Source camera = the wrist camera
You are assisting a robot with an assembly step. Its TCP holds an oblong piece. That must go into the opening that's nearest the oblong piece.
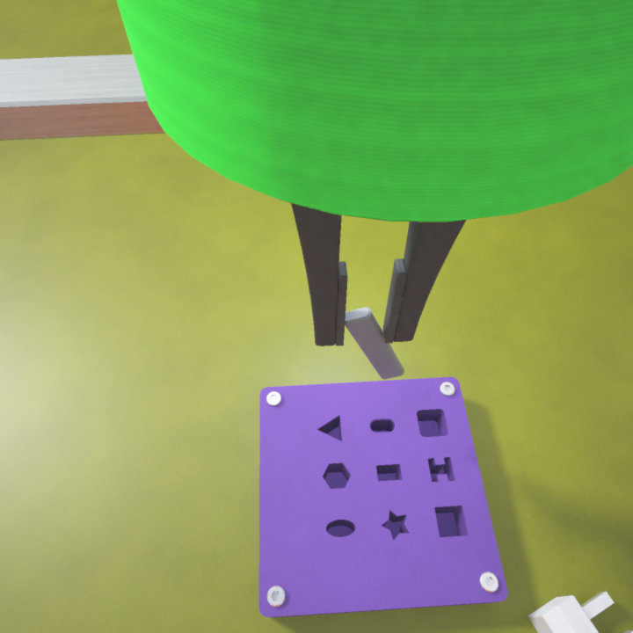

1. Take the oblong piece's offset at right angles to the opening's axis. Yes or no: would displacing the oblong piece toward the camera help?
Yes
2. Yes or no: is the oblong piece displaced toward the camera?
No
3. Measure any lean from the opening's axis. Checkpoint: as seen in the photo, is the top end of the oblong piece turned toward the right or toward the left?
left
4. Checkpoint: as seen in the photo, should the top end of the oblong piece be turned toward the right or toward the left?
right
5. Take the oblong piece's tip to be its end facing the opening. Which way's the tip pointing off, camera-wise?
Away from the camera.
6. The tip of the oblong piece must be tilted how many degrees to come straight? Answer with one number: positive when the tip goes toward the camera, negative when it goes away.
+8°
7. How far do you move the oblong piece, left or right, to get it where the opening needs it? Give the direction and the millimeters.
2.0 mm right
